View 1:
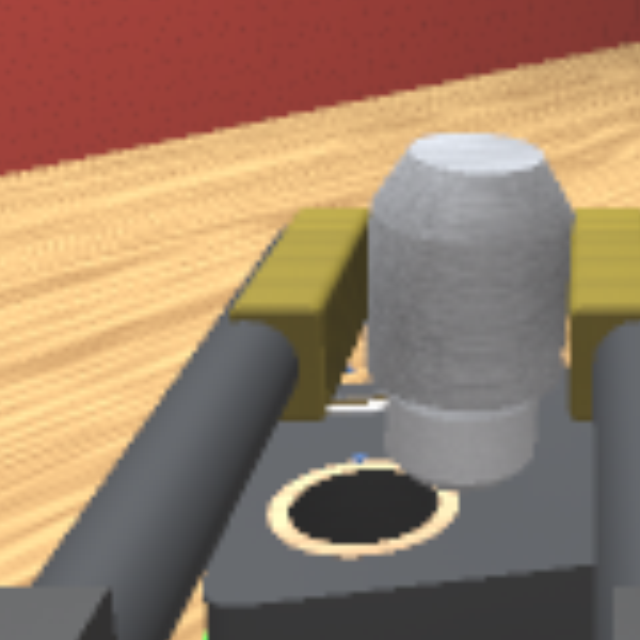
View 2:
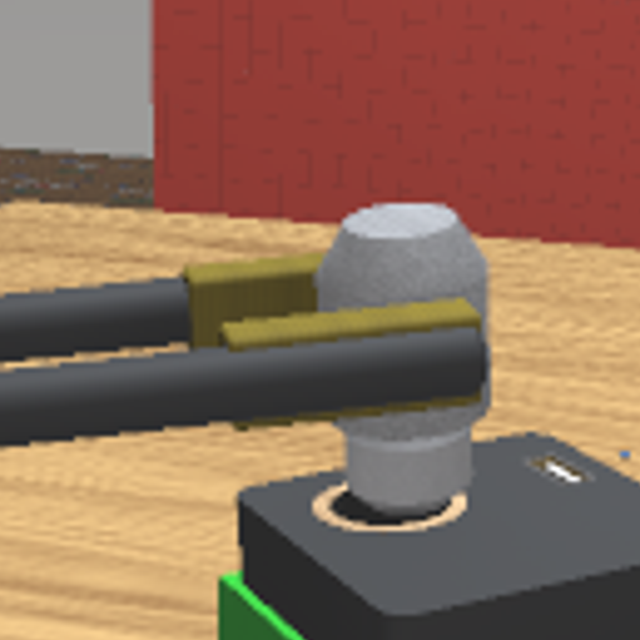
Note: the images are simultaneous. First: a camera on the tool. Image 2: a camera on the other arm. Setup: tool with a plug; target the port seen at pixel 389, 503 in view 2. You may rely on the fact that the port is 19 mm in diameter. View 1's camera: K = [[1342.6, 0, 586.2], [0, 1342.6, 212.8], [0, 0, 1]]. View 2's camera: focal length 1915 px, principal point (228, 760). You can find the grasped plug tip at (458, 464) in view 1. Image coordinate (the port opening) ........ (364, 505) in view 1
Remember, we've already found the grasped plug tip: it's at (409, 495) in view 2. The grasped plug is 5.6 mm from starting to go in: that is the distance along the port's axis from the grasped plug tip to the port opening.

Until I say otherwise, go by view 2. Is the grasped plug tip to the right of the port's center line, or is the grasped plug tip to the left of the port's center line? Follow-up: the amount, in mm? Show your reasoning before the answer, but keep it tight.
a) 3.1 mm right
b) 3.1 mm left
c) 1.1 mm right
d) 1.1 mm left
Tip at (409, 495), port at (389, 503)
Gap along the axis ≈ 5.6 mm
Pushed straight in, it lands at (410, 530)
Its miss has a component of 20.2 px to the right
Scale that way ≈ 6.58 px/mm
Offset = 20.2 / 6.58 = 3.1 mm
Answer: a

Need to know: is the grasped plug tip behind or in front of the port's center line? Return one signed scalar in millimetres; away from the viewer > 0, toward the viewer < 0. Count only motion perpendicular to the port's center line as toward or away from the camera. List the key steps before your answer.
View 2: tip at (409, 495), port at (389, 503)
View 1: tip at (458, 464), port at (364, 505)
Let g be the gap along the axis, d the offset away from view 2's camera, and s the offset to the right in view 2
s ≈ 3.1 mm
In view 2 it looks 1.2 mm out along the axis: 0.94 g + 0.35 d = 1.2
In view 1 it looks 11.9 mm across the axis (right is positive): -0.91 d + 0.41 s = 11.9
Solving: g = 5.6 mm, d = -11.7 mm
Answer: -11.7

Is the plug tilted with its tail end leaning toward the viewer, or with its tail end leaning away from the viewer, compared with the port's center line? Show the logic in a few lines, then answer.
If it were straight, the plug would be seen about 70° from end-on
It's seen about 65° from end-on
Its tail end leans 70 - 65 = 5° toward the viewer, so its tip points away from the viewer
Answer: Toward

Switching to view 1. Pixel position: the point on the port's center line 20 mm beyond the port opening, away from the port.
(356, 360)

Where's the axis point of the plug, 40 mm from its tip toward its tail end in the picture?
(475, 162)

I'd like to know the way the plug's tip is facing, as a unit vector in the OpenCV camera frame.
[-0.08, 0.94, 0.33]

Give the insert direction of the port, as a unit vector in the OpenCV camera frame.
[0.00, 0.95, 0.30]

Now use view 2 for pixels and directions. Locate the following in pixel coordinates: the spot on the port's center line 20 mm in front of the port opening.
(386, 378)

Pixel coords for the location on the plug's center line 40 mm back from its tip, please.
(400, 229)

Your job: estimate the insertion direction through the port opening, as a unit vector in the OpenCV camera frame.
[0.06, 0.88, 0.47]

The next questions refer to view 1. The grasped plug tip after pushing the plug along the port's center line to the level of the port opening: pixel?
(459, 504)
